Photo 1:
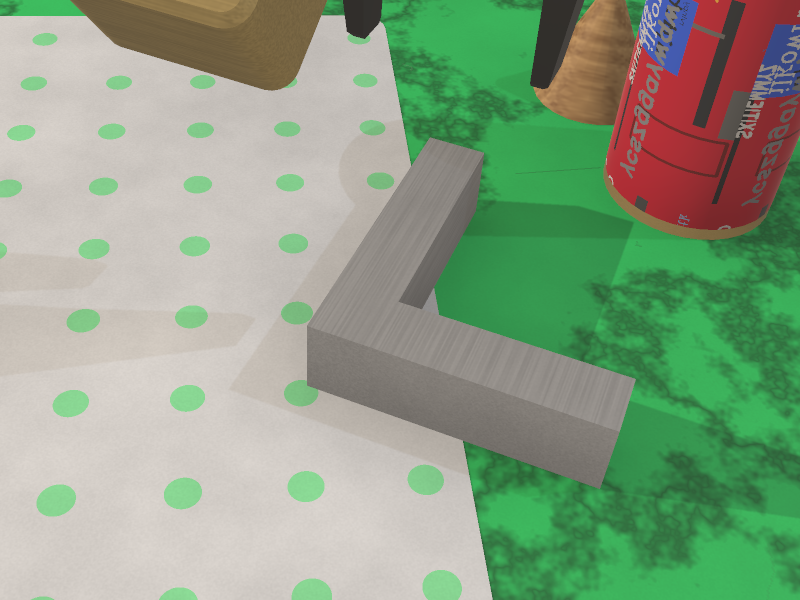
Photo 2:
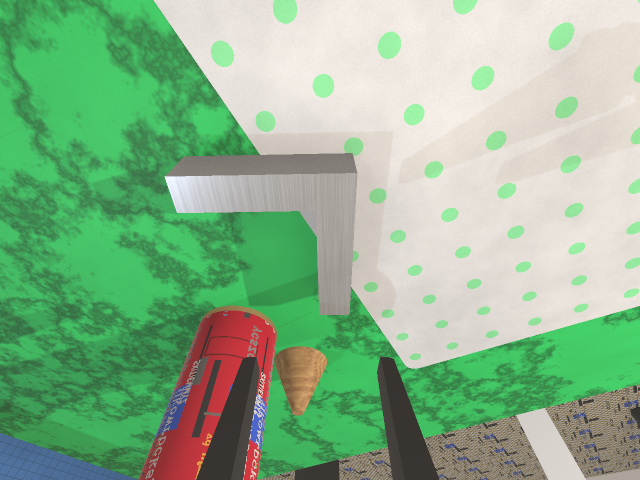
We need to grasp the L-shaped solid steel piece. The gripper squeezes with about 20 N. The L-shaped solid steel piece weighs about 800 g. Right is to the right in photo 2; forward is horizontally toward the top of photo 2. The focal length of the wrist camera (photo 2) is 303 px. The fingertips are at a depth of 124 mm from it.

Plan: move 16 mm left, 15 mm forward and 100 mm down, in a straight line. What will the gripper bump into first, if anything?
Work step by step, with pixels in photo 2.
Path of the gripper's tip: (318, 364) to (294, 209)
Height above the table: 96 mm to -3 mm
After 72 mm, a finger hits the L-shaped solid steel piece at (342, 235).
Answer: The L-shaped solid steel piece
